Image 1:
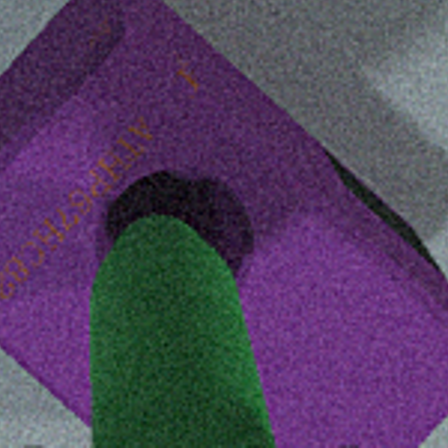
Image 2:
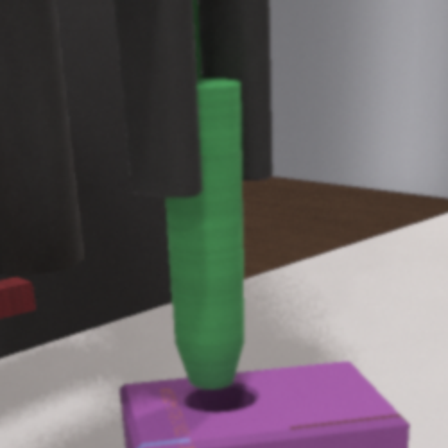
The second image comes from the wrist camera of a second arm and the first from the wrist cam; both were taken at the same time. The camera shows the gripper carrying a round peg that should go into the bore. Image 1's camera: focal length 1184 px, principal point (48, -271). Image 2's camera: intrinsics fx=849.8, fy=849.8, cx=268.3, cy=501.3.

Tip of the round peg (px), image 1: (159, 260)
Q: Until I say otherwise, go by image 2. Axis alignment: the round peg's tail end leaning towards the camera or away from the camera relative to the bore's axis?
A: Towards
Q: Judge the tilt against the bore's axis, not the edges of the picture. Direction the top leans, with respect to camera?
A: Toward the camera.
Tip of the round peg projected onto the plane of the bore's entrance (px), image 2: (212, 399)
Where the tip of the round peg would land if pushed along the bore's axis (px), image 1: (155, 240)
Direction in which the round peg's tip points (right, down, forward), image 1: [0.03, -0.04, 1.00]
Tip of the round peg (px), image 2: (211, 379)
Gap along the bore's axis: 5 mm
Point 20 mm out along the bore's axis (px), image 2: (215, 314)
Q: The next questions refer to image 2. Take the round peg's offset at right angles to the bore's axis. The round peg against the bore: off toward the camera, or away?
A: toward the camera
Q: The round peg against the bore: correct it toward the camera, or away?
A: away
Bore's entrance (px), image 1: (174, 244)
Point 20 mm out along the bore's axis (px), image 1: (192, 332)
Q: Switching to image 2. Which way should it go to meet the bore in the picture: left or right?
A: Right
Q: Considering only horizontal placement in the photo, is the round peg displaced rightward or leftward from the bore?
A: It's displaced leftward.
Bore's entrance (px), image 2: (219, 396)
